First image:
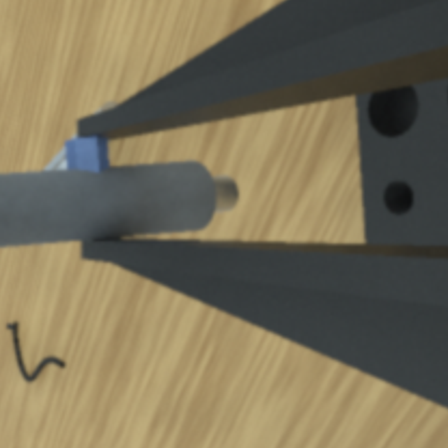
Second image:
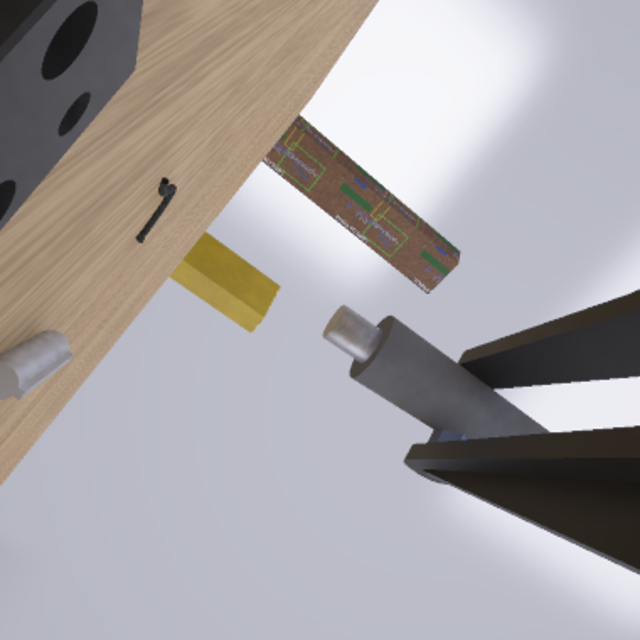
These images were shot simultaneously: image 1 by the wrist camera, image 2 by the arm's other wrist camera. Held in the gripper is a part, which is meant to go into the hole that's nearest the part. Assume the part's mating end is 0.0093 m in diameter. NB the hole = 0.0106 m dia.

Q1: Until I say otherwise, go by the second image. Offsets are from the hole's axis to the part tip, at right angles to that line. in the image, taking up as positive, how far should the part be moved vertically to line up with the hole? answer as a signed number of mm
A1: +2.6 mm

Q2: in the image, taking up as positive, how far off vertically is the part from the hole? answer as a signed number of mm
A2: -2.6 mm

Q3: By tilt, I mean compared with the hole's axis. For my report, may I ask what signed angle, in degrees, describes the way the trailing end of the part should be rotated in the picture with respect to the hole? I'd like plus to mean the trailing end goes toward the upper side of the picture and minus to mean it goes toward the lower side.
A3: -2°

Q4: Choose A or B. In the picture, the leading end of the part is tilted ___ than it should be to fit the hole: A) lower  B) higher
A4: A

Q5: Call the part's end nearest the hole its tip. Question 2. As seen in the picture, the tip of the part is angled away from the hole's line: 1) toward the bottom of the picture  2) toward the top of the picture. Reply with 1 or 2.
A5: 1
